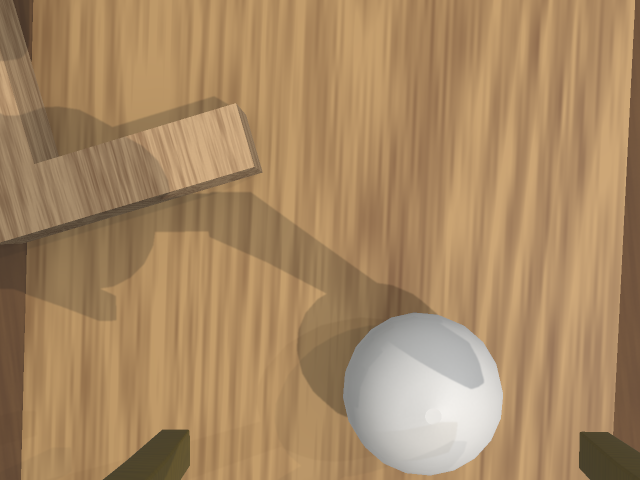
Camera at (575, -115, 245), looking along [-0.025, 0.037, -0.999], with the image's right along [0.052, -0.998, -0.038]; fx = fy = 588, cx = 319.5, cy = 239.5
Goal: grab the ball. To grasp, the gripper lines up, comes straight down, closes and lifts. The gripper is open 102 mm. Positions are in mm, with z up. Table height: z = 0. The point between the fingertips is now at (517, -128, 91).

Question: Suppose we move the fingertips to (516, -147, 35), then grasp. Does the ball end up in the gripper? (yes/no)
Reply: yes

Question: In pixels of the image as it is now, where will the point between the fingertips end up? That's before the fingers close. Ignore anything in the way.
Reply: (424, 397)

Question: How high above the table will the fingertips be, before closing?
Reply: 35 mm
